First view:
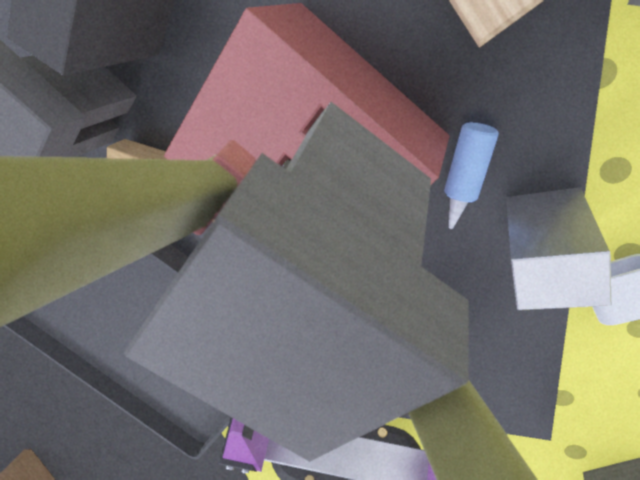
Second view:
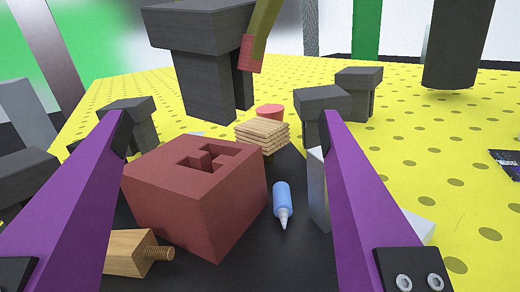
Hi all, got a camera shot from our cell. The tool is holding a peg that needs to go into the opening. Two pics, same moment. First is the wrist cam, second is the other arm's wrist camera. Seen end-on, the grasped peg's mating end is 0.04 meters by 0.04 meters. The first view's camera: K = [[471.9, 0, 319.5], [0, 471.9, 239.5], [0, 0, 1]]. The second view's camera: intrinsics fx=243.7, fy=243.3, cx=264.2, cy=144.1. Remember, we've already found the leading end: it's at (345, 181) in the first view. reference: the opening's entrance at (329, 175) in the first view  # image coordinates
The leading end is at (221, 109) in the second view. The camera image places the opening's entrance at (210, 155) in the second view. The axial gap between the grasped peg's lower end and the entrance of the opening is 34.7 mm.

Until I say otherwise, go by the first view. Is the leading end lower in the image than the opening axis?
no
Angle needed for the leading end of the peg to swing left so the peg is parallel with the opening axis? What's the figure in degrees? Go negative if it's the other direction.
-3
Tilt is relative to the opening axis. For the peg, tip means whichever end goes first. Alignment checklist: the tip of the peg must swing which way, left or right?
right
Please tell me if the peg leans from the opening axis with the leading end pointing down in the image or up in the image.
up
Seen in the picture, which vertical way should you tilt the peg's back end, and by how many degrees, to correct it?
Up, 10°
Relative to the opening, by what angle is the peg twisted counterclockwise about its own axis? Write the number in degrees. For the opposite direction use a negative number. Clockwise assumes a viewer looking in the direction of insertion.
0
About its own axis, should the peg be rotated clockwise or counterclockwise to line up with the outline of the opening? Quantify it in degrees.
0 degrees
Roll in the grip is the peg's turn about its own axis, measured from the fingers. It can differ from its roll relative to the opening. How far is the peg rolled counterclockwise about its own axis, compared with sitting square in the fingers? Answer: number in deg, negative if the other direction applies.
6
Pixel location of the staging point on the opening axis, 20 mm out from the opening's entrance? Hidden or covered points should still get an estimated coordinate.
(314, 193)
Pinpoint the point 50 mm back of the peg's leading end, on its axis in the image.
(307, 282)
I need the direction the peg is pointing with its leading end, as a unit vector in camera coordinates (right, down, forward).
[0.24, -0.61, 0.76]
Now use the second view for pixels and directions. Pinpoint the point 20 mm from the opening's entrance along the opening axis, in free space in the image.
(204, 134)
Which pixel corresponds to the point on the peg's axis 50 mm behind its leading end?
(211, 47)
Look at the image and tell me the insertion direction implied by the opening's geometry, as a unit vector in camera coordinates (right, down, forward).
[0.11, 0.89, 0.44]
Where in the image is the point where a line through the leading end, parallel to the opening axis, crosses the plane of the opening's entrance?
(228, 146)
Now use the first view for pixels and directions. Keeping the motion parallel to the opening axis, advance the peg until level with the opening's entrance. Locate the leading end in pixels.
(367, 151)
